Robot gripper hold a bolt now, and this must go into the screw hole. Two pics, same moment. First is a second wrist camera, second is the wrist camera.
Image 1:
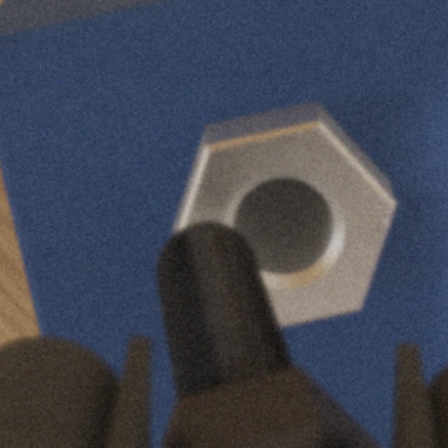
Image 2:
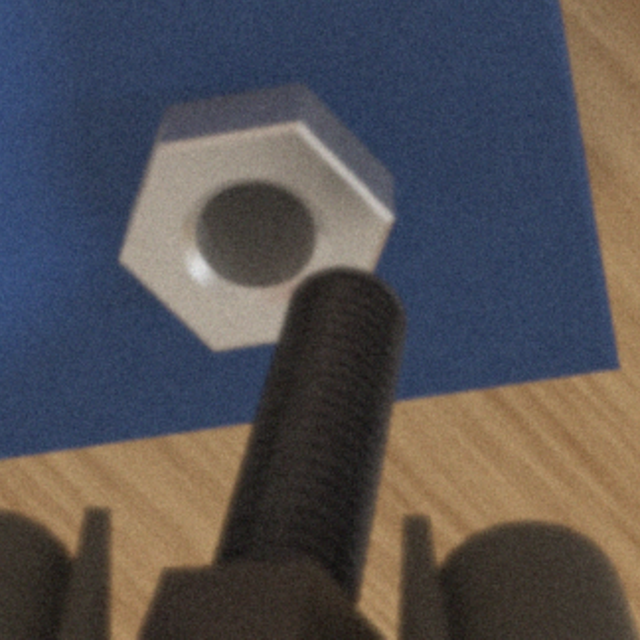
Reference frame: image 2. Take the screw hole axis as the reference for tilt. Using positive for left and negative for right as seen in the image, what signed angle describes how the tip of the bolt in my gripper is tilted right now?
-7°

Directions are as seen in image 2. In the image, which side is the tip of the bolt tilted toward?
Right

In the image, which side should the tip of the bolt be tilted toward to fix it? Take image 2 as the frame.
Left

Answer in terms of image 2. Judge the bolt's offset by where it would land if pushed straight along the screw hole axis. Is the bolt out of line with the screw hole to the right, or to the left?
right

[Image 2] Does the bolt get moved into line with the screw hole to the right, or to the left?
left
